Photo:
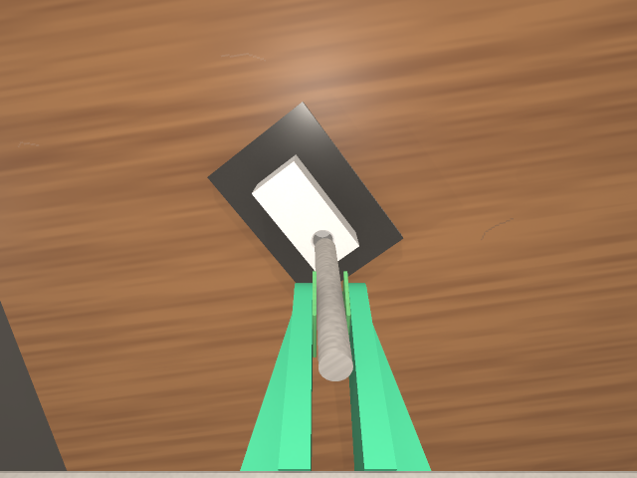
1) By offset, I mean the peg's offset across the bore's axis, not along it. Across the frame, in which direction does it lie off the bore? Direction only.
right
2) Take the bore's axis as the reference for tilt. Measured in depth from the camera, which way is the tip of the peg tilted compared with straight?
Toward the camera
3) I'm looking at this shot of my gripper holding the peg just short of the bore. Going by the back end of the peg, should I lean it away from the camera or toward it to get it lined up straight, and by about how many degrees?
Toward the camera, 3°
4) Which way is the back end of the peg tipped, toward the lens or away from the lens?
Away from the lens
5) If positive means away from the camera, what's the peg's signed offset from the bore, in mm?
-3.9 mm
